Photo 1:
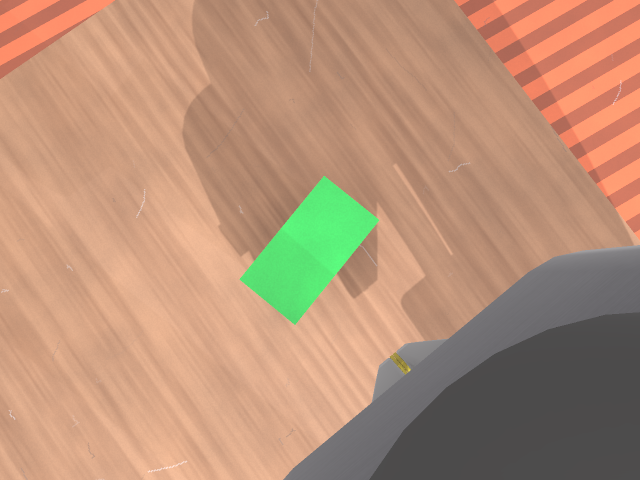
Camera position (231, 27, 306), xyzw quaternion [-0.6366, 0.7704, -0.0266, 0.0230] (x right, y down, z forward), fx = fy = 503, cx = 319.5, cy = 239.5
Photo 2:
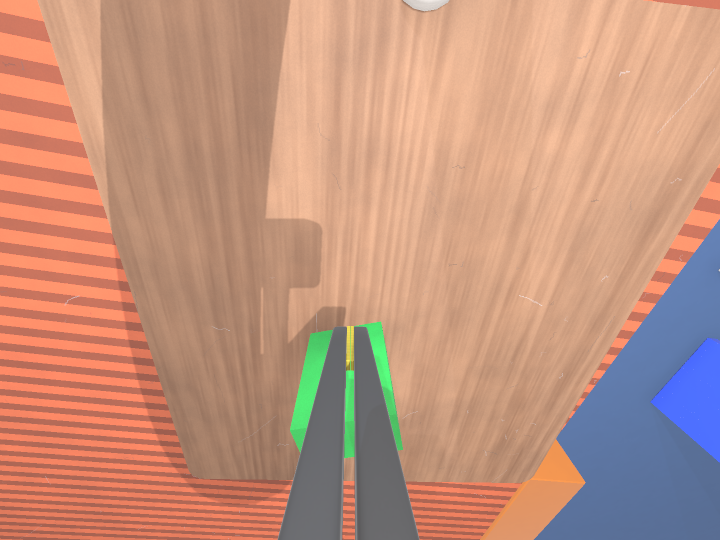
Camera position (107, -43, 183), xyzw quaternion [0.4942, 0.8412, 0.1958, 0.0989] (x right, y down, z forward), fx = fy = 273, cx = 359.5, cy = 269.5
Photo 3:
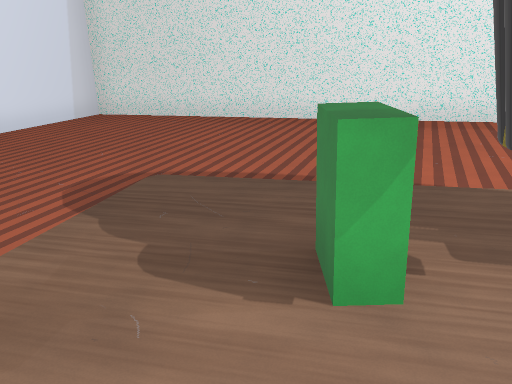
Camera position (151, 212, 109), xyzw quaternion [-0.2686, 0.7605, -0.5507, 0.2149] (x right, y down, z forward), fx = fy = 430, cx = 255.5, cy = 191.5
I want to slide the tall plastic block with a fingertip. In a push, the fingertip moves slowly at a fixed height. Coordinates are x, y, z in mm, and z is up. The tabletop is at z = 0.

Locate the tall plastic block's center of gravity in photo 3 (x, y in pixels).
(357, 196)
